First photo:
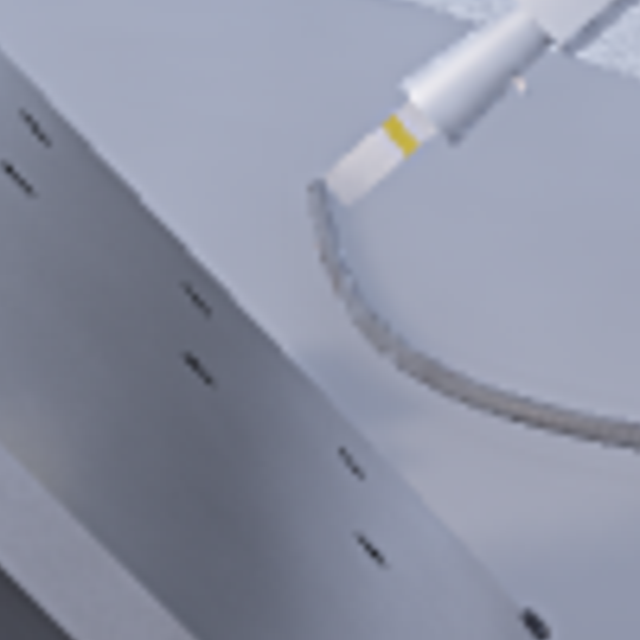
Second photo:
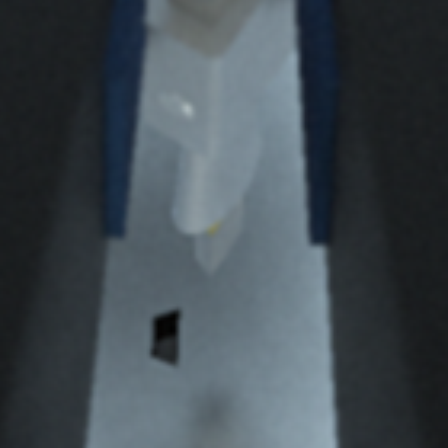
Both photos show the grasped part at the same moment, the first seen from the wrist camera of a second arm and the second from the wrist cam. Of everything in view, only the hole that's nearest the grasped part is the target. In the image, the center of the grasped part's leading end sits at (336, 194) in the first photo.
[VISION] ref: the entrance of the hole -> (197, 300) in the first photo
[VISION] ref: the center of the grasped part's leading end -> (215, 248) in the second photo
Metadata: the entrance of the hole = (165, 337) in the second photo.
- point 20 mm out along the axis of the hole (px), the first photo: (336, 181)
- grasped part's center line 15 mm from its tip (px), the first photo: (444, 100)
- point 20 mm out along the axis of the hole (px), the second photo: (161, 243)
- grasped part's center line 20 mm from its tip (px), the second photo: (218, 130)
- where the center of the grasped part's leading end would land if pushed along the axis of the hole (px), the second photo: (213, 339)
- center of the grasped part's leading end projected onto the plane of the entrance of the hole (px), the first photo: (197, 312)
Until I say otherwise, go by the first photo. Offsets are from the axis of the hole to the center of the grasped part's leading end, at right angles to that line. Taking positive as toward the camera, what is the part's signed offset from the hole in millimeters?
+4.0 mm
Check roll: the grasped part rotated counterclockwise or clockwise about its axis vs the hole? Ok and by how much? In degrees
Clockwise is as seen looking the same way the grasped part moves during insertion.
31° clockwise
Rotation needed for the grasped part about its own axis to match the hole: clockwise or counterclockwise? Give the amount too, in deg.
31° counterclockwise
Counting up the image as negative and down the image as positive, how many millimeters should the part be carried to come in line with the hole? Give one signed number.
-1.0 mm
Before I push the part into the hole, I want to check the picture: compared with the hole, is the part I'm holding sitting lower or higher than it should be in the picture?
lower
